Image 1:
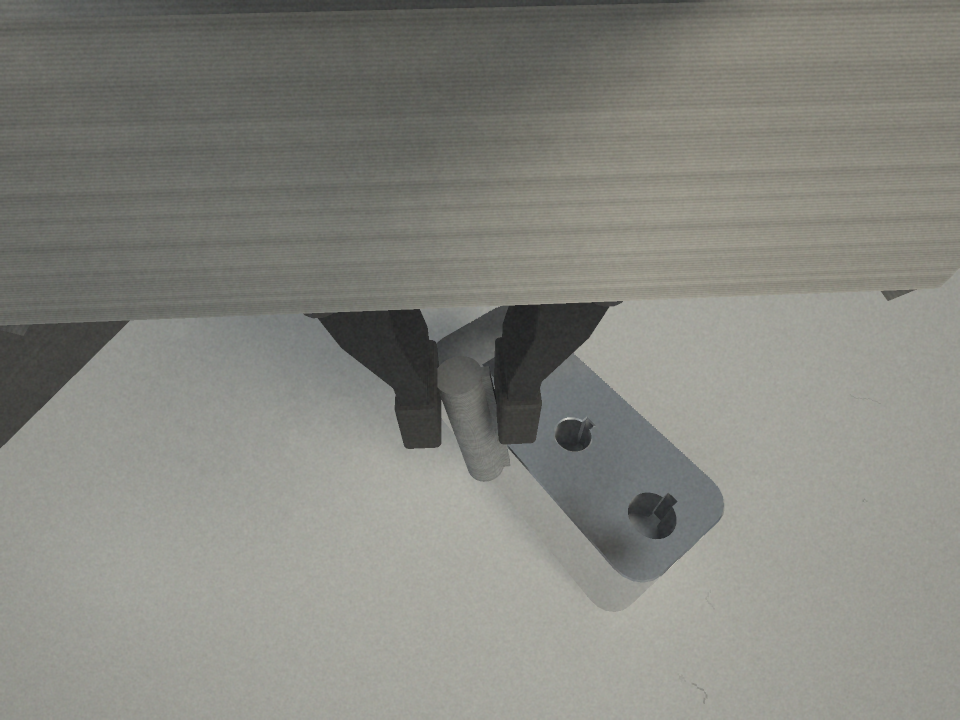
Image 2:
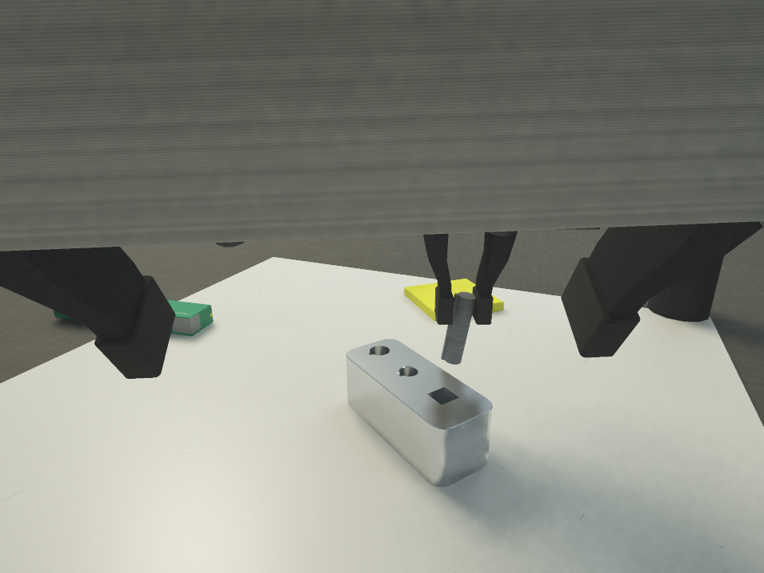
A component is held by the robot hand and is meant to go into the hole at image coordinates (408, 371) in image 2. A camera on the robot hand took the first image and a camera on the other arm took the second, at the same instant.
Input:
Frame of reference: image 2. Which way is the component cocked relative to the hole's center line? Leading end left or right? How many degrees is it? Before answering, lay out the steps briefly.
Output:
Leading end at x=452, y=359
30 mm back along its center line: x=463, y=312
If it were straight, that would be at x=455, y=311
The difference has a component of 8.1 px right
At about 1.85 px/mm, that's 8.1 / 1.85 = 4.4 mm
Its top leans asin(4.4 / 30) = 8° that way, so its leading end points left
Final answer: Left, 8°
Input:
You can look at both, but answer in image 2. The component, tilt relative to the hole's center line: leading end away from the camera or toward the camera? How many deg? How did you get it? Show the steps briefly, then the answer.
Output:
Leading end at x=452, y=359
30 mm back along its center line: x=463, y=312
If it were straight, that would be at x=455, y=311
The difference has a component of 0.4 px toward the camera
At about 0.73 px/mm, that's 0.4 / 0.73 = 0.5 mm
Its top leans asin(0.5 / 30) = 1° that way, so its leading end points away from the camera
Final answer: Away, 1°
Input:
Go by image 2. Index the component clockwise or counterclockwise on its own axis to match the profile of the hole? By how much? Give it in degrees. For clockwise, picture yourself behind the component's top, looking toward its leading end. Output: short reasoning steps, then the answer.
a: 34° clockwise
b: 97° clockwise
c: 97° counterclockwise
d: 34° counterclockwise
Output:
Across its leading end, its midline runs from x=442, y=358 to x=462, y=361
Matched to the hole, that would run from x=444, y=361 to x=459, y=357
So it's rolled about 34° clockwise
Final answer: d
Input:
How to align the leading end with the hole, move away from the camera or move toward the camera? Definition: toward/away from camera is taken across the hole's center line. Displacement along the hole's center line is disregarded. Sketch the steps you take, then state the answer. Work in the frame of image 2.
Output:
Image 2: leading end at x=452, y=359, hole at x=408, y=371
Image 1: leading end at x=485, y=464, hole at x=573, y=434
Let g be the gap along the axis, d the offset away from image 2's camera, and s the offset to the right in image 2
s ≈ 24.1 mm
In image 2 it looks 7.1 mm out along the axis: 0.86 g + 0.51 d - 0.03 s = 7.1
In image 1 it looks -14.5 mm out along the axis: 0.5 g - 0.83 d - 0.25 s = -14.5
Solving: g = 2.2 mm, d = 11.6 mm
Final answer: Toward
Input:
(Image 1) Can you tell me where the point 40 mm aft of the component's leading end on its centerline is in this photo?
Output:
x=458, y=375
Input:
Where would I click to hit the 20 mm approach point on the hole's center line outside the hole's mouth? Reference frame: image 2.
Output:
x=409, y=338
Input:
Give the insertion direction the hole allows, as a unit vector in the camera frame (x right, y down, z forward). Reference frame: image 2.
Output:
[0.00, 0.94, 0.35]
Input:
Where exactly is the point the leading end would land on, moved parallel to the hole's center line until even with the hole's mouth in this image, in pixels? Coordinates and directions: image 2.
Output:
x=452, y=363
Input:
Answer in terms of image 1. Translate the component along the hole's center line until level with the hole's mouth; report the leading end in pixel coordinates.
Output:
x=485, y=468
